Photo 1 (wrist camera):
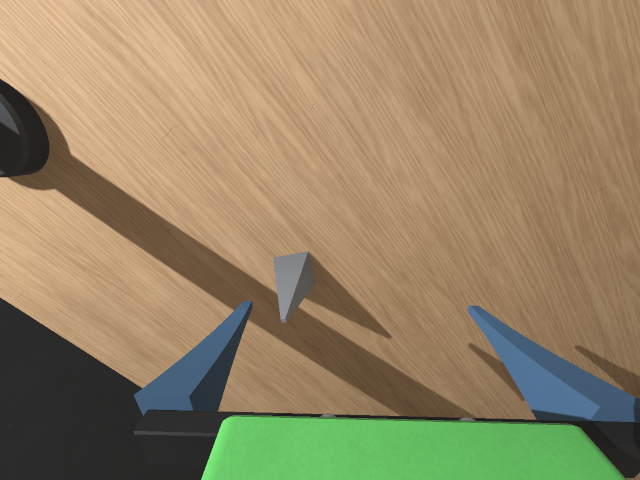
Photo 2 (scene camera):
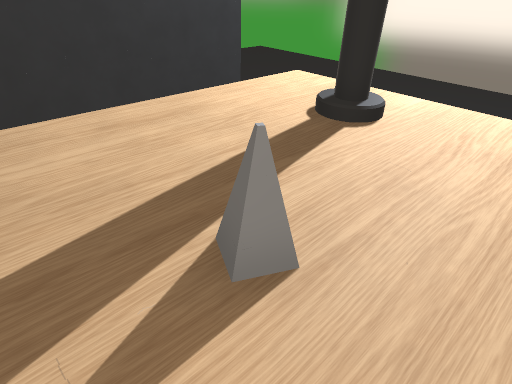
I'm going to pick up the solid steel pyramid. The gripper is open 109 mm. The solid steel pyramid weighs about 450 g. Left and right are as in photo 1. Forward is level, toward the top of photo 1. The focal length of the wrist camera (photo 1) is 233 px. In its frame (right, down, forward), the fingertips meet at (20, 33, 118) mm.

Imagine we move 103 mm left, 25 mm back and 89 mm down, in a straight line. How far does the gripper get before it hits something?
All the way
